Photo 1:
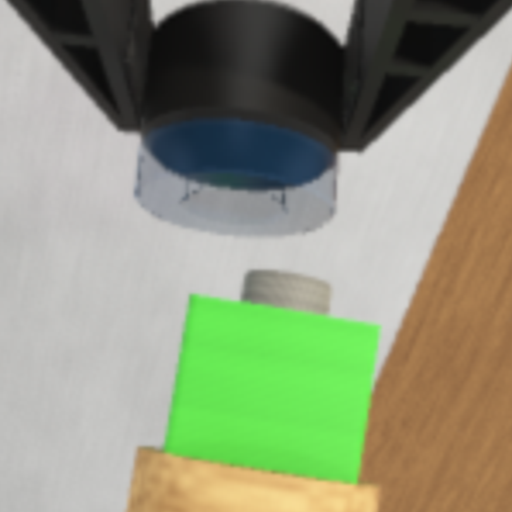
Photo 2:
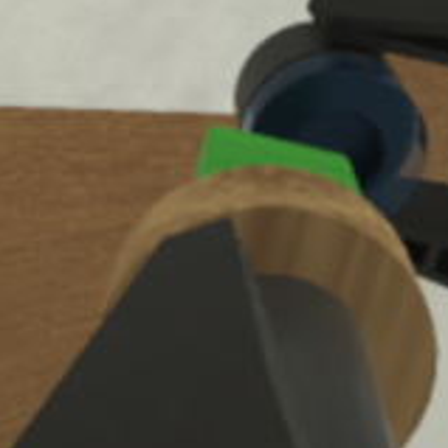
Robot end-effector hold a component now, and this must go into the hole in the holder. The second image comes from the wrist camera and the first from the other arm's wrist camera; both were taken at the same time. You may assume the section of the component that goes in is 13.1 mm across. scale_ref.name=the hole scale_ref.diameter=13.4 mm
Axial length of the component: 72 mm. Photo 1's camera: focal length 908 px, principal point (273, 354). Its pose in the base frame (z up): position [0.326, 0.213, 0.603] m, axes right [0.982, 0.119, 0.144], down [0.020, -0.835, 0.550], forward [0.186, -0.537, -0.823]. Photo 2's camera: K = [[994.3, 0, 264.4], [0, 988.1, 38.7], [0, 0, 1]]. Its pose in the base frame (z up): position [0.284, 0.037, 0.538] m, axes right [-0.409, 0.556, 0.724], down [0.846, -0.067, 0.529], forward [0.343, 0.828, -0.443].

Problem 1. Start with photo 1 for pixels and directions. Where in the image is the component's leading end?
(288, 279)

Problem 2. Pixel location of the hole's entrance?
(234, 208)

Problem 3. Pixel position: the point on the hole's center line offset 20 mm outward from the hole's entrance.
(222, 354)

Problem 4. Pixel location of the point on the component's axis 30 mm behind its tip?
(255, 483)

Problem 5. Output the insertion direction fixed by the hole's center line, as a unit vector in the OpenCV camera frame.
[0.07, -0.98, 0.16]

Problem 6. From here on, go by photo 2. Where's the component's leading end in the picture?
(253, 213)

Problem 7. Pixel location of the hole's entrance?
(337, 155)

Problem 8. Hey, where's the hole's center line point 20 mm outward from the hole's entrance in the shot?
(363, 224)

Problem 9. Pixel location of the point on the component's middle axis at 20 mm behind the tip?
(259, 280)

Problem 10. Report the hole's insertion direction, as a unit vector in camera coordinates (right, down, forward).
[-0.10, -0.33, 0.94]

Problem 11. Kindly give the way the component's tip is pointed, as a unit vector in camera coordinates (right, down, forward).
[-0.05, -0.24, 0.97]

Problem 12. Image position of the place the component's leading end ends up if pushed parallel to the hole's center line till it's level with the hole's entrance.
(249, 191)

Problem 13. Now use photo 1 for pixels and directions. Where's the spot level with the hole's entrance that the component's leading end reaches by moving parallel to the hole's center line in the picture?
(291, 236)

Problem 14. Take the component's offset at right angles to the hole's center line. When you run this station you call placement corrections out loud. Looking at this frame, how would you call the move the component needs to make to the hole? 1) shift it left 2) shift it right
1

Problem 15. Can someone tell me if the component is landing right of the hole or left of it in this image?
It's landing right of it.

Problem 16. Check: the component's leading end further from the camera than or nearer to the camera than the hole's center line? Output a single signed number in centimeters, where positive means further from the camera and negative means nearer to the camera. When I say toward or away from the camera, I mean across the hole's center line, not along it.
1.12

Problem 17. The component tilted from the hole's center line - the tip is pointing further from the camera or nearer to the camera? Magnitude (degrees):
nearer, 4°

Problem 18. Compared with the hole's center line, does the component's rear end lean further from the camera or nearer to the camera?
further

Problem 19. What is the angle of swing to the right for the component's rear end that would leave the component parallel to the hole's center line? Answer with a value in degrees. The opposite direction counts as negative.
5
